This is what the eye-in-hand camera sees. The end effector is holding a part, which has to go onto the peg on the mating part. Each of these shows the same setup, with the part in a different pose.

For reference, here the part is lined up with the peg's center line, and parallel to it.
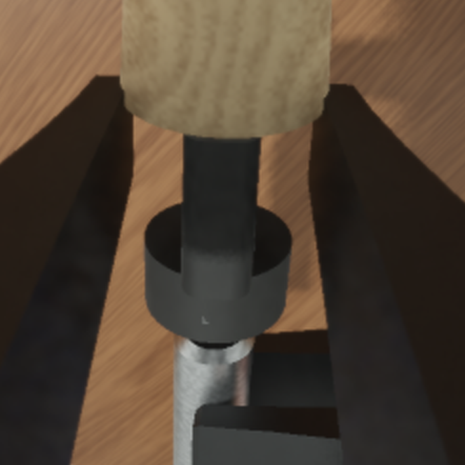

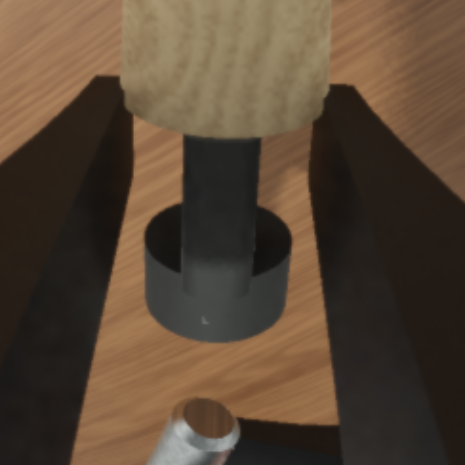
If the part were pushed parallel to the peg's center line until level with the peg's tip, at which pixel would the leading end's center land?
x=165, y=407

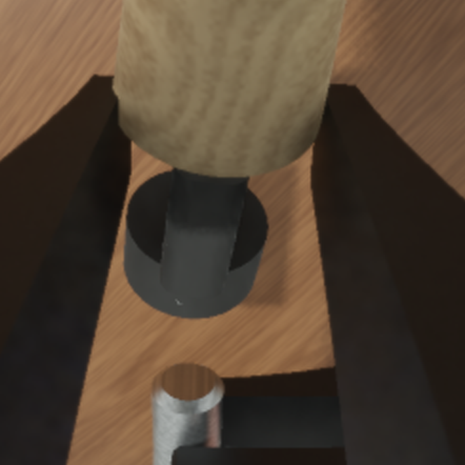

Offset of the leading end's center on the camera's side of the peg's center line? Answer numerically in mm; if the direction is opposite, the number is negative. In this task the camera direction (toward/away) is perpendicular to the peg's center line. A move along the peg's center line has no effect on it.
-5

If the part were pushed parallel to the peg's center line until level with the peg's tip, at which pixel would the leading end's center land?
x=188, y=365

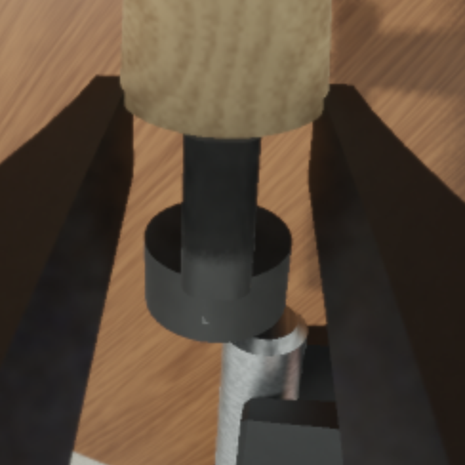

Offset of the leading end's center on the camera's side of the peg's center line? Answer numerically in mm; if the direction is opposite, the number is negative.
-3

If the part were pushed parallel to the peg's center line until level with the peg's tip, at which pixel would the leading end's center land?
x=215, y=304

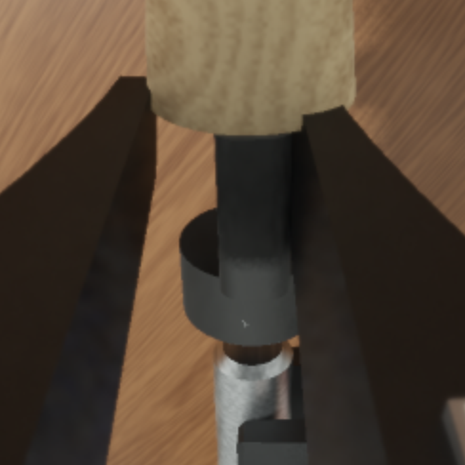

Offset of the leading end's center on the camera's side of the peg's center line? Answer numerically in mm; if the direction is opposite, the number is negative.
0

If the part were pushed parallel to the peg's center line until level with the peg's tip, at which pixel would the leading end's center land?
x=254, y=344

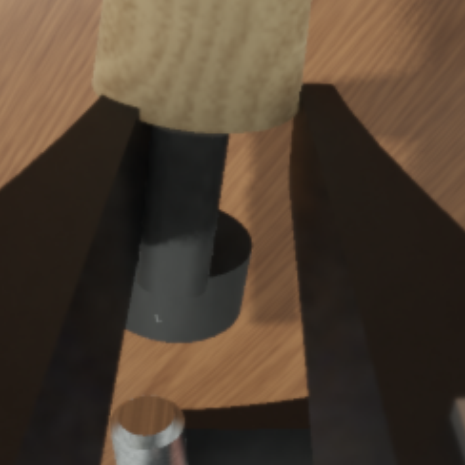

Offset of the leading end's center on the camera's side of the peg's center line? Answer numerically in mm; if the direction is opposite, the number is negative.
-2

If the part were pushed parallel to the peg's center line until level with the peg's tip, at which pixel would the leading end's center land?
x=179, y=405

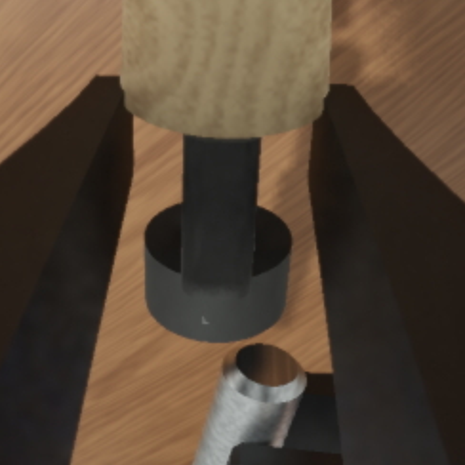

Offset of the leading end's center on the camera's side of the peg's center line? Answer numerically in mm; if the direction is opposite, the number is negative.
-9

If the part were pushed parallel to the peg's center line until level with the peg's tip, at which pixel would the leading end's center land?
x=210, y=316

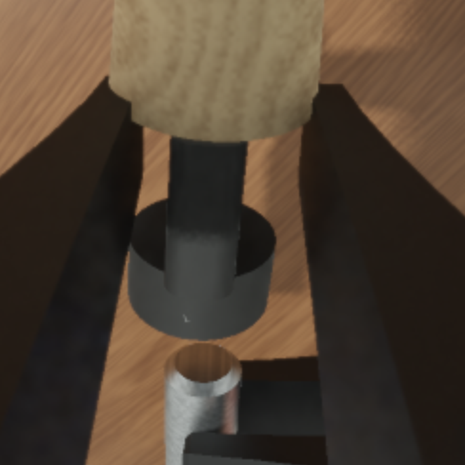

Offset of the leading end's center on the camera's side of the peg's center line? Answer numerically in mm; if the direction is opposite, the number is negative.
-1

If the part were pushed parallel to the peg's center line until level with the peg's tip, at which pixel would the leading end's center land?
x=196, y=358
